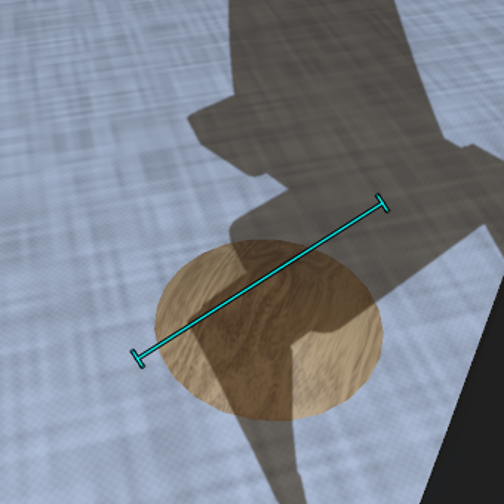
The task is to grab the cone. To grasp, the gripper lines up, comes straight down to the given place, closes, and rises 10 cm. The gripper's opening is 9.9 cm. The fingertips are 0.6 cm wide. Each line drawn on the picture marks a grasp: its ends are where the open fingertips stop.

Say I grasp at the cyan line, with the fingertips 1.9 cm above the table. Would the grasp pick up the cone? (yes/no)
no
